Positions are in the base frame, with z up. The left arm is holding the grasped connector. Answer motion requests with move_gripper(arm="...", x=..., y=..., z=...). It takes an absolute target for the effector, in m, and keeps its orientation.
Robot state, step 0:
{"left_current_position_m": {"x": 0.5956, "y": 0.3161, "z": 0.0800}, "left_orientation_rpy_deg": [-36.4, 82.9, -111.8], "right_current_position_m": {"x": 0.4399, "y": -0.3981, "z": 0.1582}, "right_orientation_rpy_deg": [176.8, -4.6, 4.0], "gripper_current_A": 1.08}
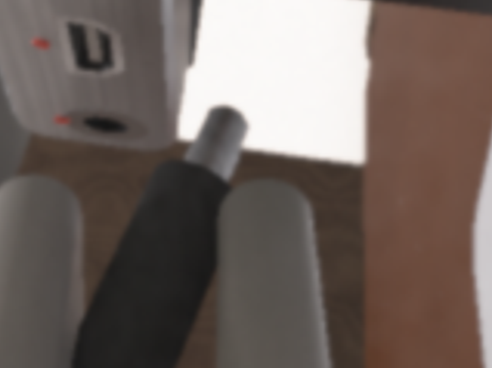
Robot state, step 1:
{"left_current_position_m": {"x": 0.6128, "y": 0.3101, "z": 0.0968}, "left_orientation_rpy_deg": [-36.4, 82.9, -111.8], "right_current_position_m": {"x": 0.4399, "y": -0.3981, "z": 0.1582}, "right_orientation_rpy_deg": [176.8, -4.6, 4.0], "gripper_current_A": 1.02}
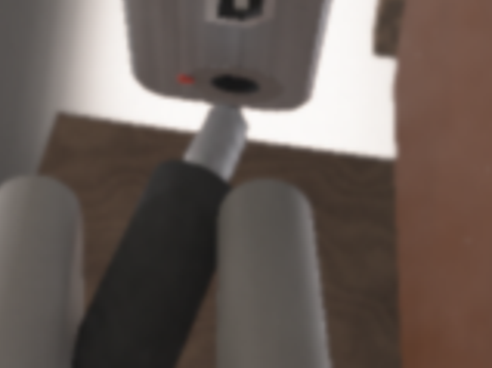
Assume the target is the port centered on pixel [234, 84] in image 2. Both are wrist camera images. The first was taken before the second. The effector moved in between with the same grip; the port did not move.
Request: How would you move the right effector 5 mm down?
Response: move_gripper(arm="right", x=0.4399, y=-0.3981, z=0.1532)

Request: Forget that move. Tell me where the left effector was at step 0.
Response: {"x": 0.5956, "y": 0.3161, "z": 0.0800}

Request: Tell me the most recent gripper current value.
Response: 1.02 A
